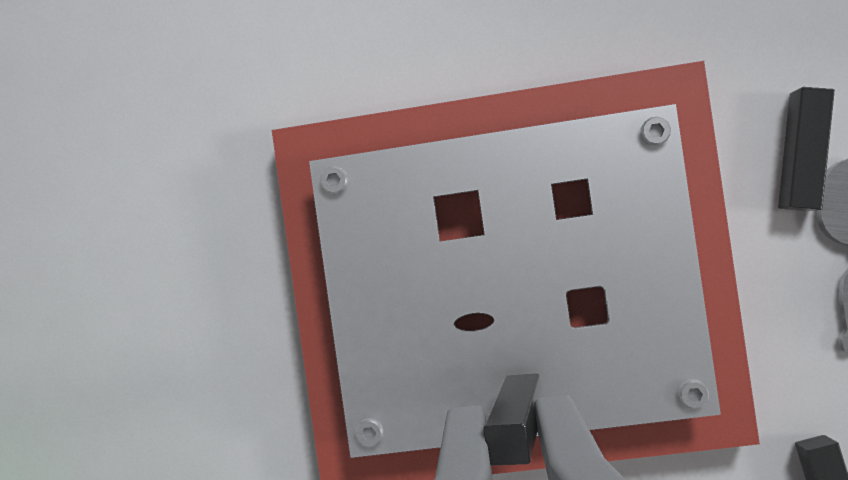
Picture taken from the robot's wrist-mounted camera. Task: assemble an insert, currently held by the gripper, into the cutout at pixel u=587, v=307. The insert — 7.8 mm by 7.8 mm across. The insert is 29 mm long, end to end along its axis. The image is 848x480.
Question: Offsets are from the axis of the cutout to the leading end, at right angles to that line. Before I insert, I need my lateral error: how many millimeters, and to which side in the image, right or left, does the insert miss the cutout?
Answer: 14.8 mm, left
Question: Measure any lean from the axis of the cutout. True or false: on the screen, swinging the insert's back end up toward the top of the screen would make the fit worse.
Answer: False
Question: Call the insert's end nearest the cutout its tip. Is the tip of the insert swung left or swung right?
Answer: It's swung right.
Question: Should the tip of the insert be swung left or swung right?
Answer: It should be swung left.
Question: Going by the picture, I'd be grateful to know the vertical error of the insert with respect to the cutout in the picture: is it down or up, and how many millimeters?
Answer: Down, 18.0 mm
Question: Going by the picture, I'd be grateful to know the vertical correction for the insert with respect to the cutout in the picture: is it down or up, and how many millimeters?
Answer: Up, 18.0 mm
